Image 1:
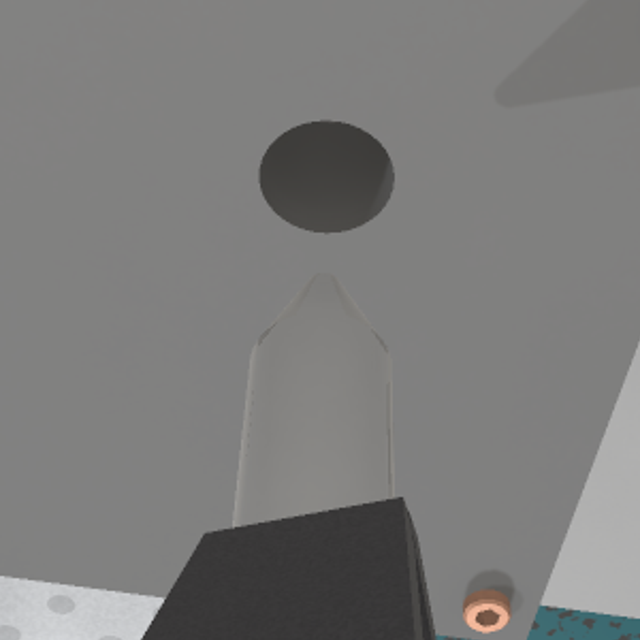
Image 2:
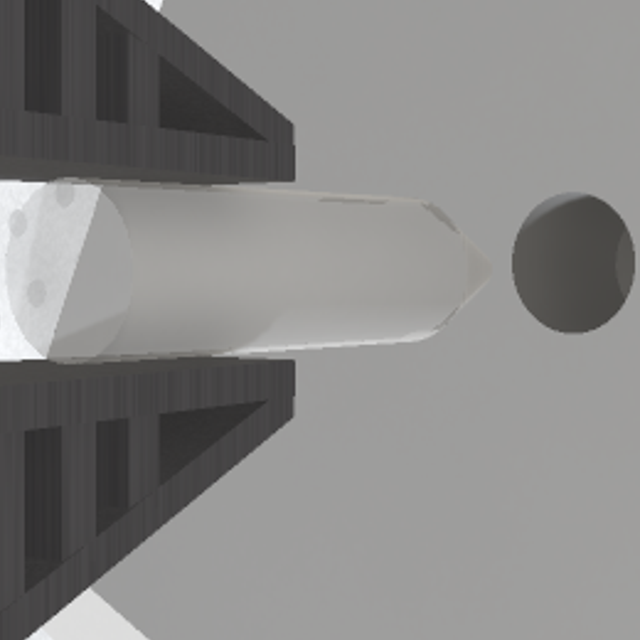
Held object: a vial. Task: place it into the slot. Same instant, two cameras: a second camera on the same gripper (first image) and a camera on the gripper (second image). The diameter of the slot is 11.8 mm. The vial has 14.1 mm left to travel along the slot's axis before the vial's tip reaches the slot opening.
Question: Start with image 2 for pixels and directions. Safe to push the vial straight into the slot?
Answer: Yes. It's lined up and straight, so slide it straight in.
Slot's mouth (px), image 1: x=326, y=178
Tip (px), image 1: x=323, y=285
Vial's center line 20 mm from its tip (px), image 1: x=316, y=480
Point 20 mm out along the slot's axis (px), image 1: x=319, y=331
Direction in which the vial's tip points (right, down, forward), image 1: [0.00, -0.48, 0.88]
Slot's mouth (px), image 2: x=572, y=263
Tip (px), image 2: x=478, y=269
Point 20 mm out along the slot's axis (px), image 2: x=433, y=261
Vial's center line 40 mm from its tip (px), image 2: x=79, y=271
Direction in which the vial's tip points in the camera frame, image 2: [0.59, 0.00, 0.80]
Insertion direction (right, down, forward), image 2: [0.60, 0.00, 0.80]
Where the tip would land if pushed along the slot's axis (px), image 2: x=572, y=269
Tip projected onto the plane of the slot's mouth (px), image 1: x=328, y=183
